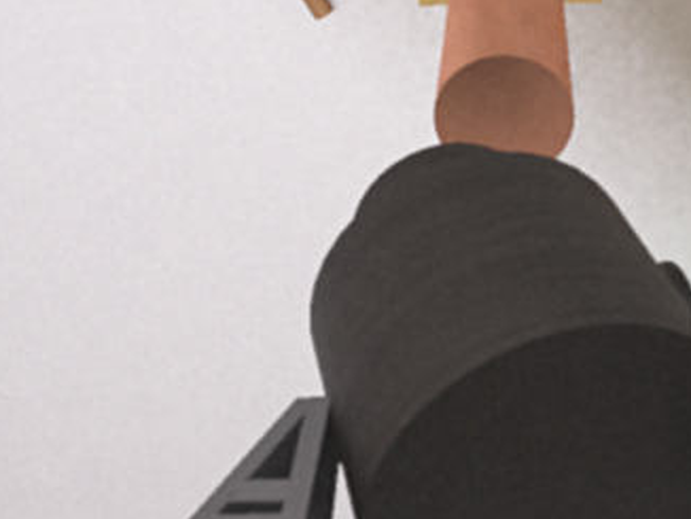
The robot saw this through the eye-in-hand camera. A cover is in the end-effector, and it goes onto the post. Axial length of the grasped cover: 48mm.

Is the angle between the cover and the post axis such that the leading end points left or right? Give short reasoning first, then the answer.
Leading end at (444, 222)
30 mm back along its center line: (510, 369)
If it were straight, that would be at (428, 376)
The difference has a component of 81.6 px right
At about 8.82 px/mm, that's 81.6 / 8.82 = 9.3 mm
Its rear end leans asin(9.3 / 30) = 18° that way, so its leading end points left
So: left
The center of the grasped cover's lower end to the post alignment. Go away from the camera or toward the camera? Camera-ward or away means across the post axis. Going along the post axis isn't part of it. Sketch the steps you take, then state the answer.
Leading end at (444, 222), post at (504, 118)
Gap along the axis ≈ 21.1 mm
Pushed straight on, it lands at (451, 143)
Its miss has a component of 27.5 px away from the camera
Scale that way ≈ 5.64 px/mm
Offset = 27.5 / 5.64 = 4.9 mm
So: toward
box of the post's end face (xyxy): [433, 55, 574, 177]
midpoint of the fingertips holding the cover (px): (533, 420)
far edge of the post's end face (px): (499, 178)
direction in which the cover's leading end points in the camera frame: [-0.32, -0.46, 0.83]
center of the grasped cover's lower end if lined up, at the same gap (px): (502, 195)
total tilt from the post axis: 18 deg
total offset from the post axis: 9.2 mm
